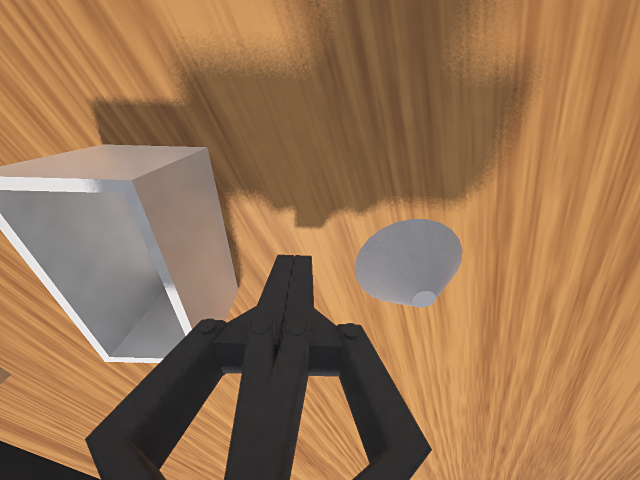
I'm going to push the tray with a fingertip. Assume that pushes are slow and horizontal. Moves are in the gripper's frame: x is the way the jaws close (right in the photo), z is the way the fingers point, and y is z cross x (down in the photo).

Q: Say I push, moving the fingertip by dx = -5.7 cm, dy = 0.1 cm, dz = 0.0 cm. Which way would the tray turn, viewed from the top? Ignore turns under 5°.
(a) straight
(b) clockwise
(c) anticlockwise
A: a

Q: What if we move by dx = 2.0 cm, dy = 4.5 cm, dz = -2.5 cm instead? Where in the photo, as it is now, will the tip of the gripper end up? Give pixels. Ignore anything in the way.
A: (334, 380)

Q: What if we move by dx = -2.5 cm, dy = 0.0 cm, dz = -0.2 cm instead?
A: (236, 269)
